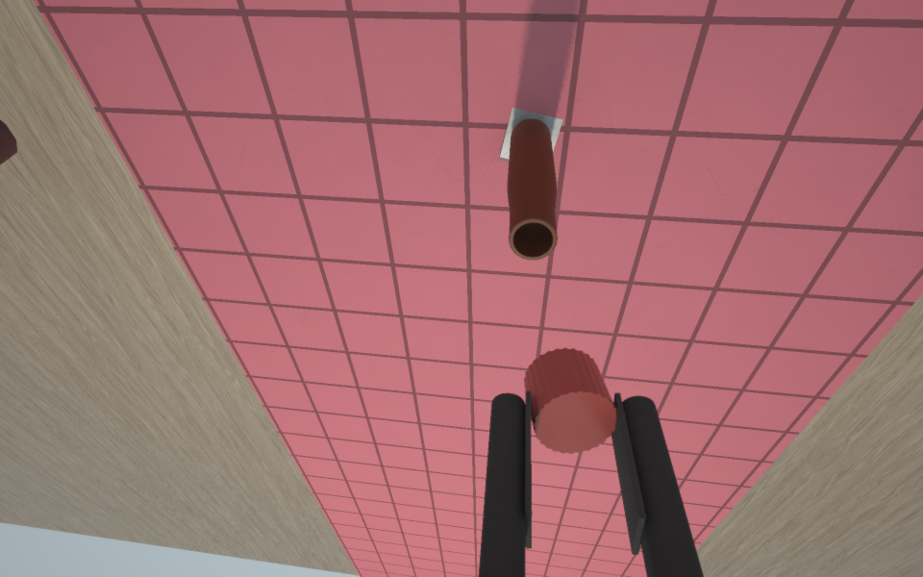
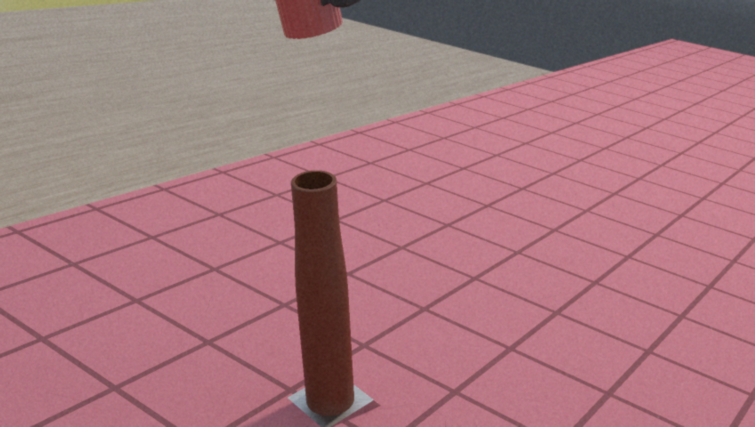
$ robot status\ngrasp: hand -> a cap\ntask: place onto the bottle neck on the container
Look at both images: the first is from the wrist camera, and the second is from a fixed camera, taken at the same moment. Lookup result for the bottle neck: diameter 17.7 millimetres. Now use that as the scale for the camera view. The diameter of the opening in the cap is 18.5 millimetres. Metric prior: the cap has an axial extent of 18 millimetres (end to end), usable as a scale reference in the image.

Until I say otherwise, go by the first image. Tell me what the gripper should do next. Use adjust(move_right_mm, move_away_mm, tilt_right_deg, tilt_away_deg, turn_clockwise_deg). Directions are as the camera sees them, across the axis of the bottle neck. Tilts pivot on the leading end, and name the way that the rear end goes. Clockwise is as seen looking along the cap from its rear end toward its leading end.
adjust(-6.8, -16.5, -9, 4, 0)

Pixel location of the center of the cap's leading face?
[561, 378]

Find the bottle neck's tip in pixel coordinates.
[532, 240]

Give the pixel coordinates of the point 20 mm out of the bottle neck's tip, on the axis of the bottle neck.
[533, 269]

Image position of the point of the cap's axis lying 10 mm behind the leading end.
[568, 401]

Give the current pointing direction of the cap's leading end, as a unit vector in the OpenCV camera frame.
[-0.03, -0.49, 0.87]

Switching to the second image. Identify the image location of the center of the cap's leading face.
[313, 28]

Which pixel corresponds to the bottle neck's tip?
[313, 180]

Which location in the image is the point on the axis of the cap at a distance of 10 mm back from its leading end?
[307, 1]

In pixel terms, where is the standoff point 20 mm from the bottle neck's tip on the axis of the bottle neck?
[310, 132]

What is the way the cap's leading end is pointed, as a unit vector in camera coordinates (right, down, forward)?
[0.20, 0.85, 0.49]

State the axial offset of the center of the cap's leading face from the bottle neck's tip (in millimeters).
54.1

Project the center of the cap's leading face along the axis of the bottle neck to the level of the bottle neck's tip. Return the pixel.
[322, 159]

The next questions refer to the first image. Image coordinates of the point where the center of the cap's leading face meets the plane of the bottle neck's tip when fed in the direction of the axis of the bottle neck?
[553, 276]

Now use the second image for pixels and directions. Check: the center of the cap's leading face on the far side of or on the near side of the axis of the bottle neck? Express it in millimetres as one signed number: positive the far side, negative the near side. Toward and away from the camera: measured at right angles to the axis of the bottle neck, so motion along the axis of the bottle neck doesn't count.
17.4

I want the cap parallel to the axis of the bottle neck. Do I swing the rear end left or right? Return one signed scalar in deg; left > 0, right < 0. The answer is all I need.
-10
